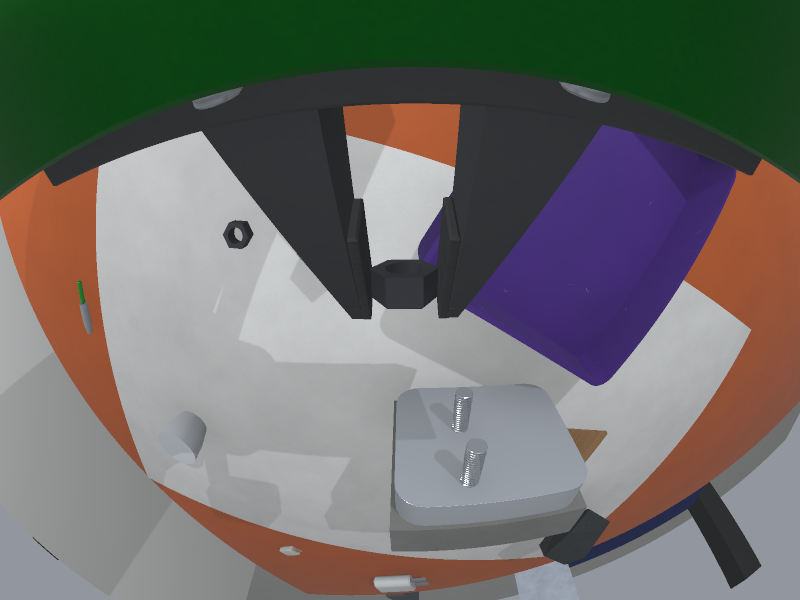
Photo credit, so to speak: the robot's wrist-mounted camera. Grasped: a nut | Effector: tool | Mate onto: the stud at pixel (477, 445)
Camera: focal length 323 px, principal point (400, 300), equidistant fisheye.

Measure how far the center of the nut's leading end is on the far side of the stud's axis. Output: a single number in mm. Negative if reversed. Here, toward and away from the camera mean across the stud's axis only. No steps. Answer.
-16
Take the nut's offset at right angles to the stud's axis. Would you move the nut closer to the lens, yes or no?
No
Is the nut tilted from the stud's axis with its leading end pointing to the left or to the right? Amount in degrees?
0 deg
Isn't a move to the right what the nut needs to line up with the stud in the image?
Yes
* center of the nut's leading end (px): (404, 297)
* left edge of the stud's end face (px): (466, 444)
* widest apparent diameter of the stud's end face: 21 px
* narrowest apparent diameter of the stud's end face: 15 px
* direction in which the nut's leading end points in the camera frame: [0.02, 0.92, 0.39]
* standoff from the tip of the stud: 62 mm
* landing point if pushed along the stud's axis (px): (405, 473)
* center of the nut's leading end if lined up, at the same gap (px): (503, 279)
